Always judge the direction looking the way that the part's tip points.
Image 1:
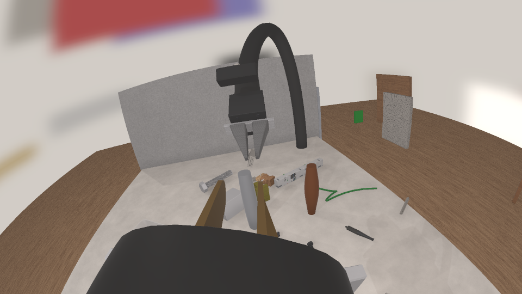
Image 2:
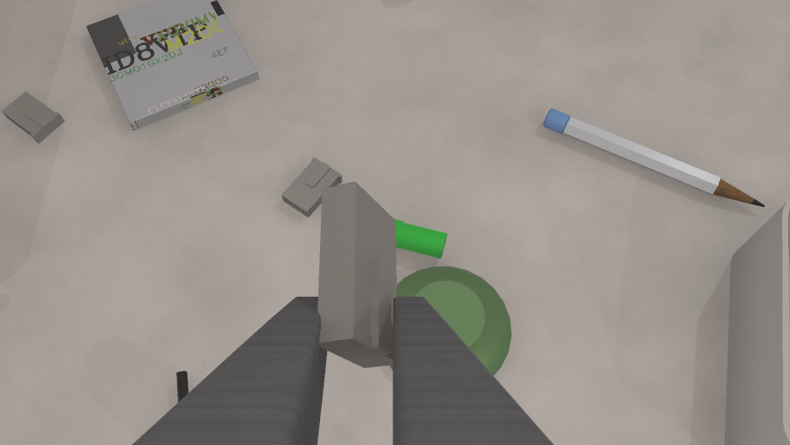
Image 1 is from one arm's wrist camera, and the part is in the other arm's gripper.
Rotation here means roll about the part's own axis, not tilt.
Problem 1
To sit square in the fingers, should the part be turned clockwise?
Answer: yes
